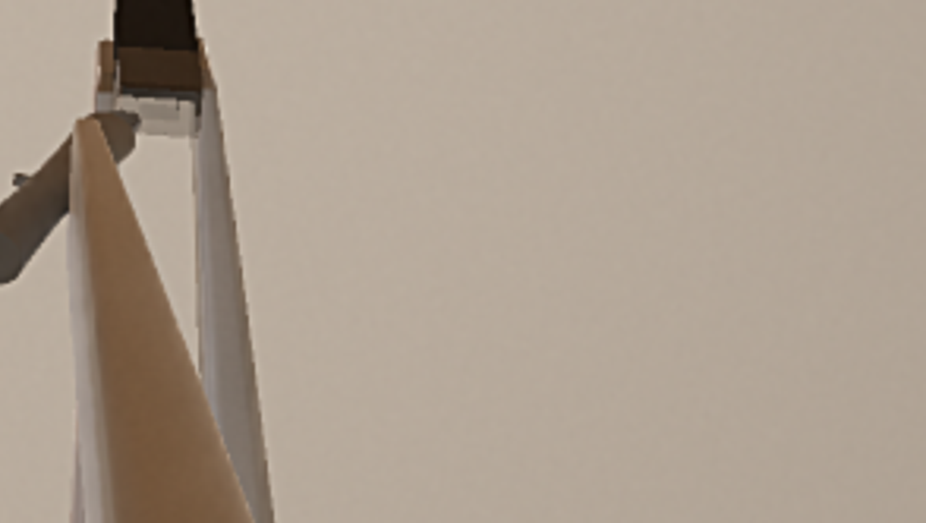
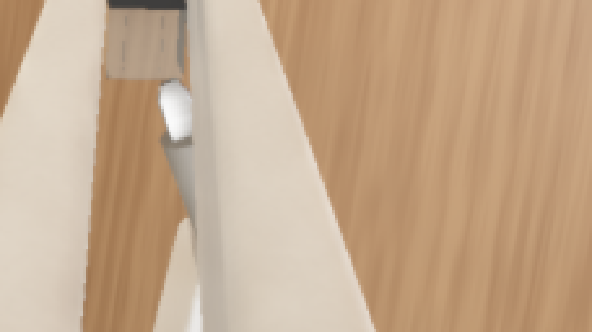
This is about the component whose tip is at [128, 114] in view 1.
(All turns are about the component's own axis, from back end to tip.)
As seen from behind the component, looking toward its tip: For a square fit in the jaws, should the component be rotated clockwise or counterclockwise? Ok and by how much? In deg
Counterclockwise, 2°

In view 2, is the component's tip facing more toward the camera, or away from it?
Toward
